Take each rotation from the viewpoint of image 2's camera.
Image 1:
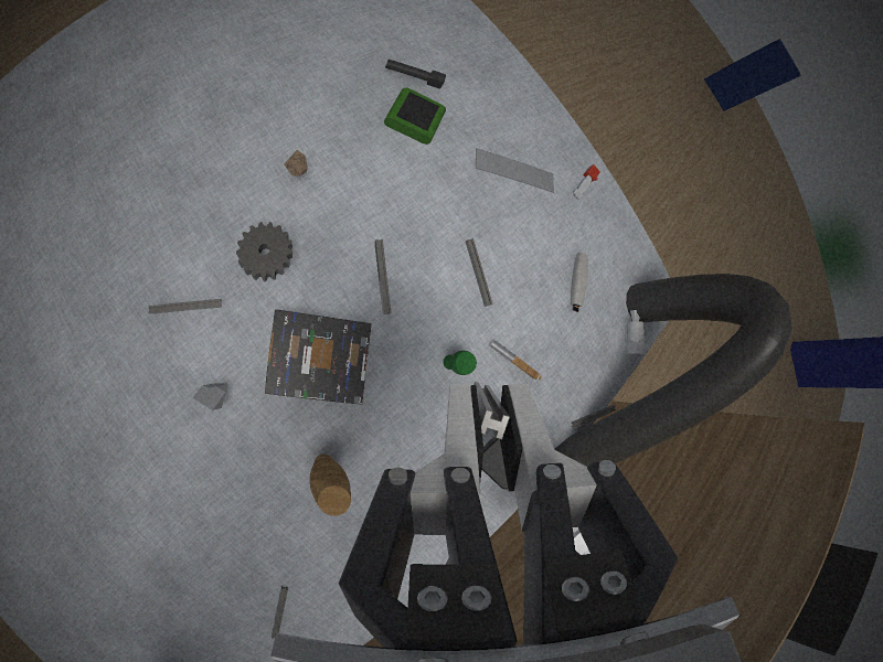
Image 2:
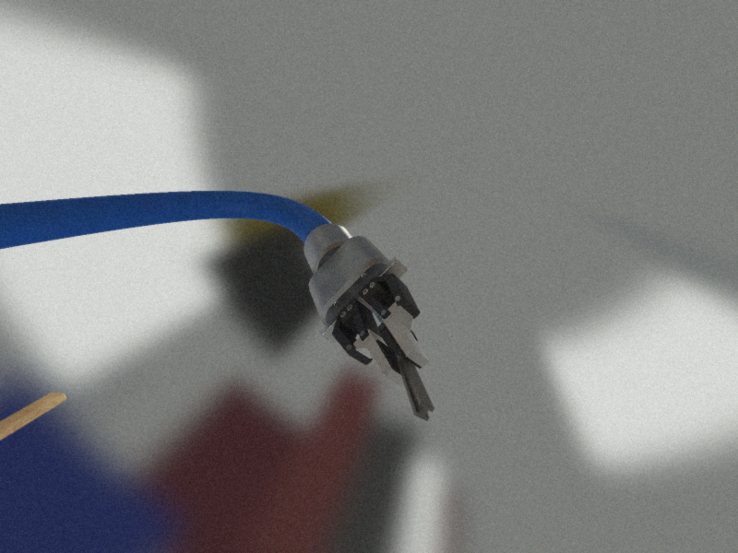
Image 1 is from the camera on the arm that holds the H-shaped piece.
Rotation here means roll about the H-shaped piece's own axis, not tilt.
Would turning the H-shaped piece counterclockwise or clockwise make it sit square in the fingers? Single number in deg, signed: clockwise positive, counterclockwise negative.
+17

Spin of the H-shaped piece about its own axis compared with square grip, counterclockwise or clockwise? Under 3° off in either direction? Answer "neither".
Counterclockwise
